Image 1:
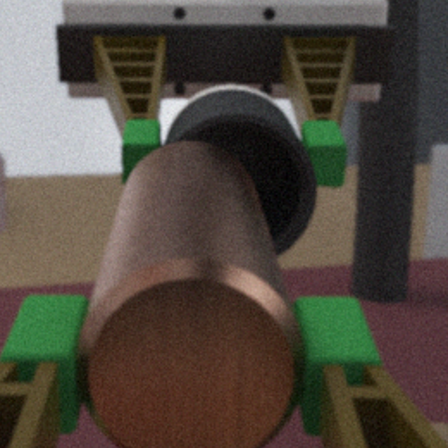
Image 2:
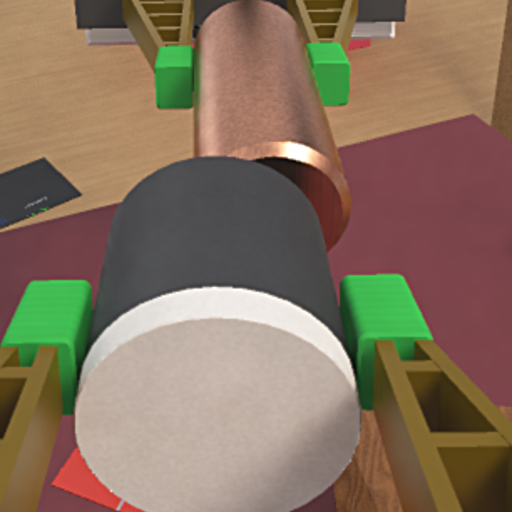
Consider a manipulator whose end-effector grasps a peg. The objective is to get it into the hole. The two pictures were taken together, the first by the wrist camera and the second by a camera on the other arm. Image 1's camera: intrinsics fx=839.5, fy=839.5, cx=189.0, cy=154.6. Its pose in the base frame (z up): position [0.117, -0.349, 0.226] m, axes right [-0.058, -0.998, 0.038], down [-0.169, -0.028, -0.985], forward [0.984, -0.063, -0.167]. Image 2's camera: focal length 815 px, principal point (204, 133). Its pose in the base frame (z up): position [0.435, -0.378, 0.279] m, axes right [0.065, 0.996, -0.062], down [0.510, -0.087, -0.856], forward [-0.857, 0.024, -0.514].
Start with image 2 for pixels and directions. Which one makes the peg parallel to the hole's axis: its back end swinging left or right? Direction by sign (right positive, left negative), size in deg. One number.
+0.7
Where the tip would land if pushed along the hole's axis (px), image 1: (190, 192)
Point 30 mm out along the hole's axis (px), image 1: (242, 233)
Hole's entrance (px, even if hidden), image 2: (215, 249)

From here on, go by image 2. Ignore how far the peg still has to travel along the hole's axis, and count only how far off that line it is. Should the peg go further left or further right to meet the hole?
left

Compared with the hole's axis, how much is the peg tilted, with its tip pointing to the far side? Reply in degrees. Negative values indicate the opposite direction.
+1.9

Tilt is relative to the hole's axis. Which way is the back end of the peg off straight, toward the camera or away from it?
Toward the camera, by 1.9°.
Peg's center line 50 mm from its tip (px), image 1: (190, 281)
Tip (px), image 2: (272, 216)
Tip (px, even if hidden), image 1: (189, 205)
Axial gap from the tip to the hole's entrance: 10.9 mm
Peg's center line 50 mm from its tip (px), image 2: (256, 103)
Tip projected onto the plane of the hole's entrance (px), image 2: (276, 248)
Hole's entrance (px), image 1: (236, 193)
